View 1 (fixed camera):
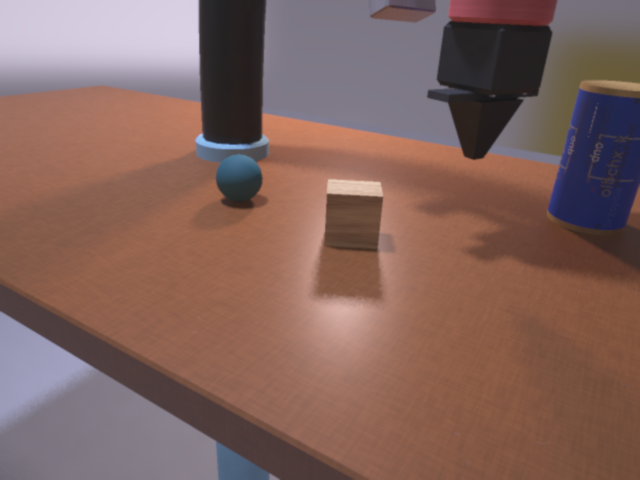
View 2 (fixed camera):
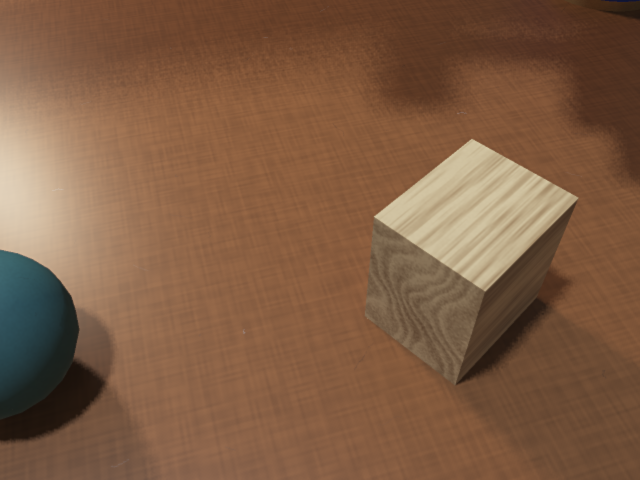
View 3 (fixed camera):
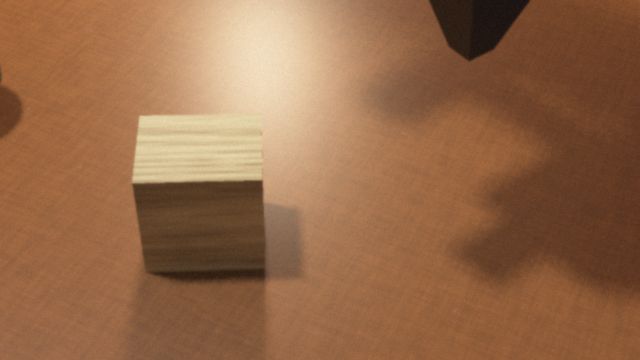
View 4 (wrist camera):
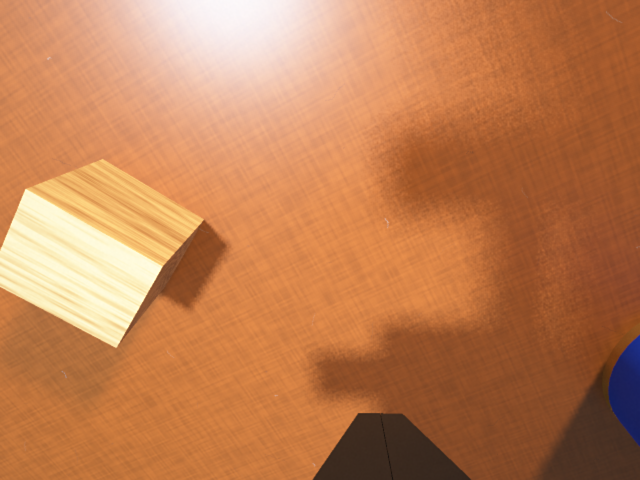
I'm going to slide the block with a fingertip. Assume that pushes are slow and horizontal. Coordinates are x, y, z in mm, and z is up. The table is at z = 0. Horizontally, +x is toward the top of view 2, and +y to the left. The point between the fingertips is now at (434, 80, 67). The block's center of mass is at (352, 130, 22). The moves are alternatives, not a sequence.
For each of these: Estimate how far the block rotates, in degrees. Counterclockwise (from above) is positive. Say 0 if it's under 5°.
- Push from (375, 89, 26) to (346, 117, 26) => -44
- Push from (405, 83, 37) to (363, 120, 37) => 0
